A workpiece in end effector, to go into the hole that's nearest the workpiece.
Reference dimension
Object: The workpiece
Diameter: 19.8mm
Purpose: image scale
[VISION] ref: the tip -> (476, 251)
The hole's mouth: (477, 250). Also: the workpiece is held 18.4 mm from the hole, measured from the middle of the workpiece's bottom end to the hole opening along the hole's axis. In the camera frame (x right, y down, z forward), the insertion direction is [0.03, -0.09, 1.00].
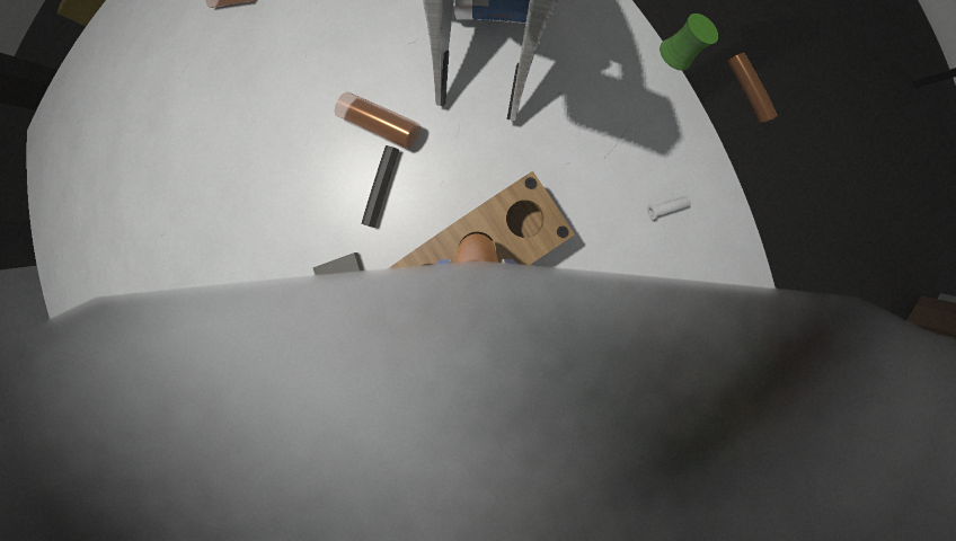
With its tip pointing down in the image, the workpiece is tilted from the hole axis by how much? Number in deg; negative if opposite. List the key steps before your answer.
Tip at (476, 251)
20 mm back along its center line: (476, 260)
If it were straight, that would be at (475, 253)
The difference has a component of 6.9 px down in the image
At about 2.08 px/mm, that's 6.9 / 2.08 = 3.3 mm
Its rear end leans asin(3.3 / 20) = 9° that way, so its tip points up in the image
Answer: -9
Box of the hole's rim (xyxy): [458, 231, 496, 269]
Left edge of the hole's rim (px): (458, 250)
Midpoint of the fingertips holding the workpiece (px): (476, 279)
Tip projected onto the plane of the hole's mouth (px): (477, 250)
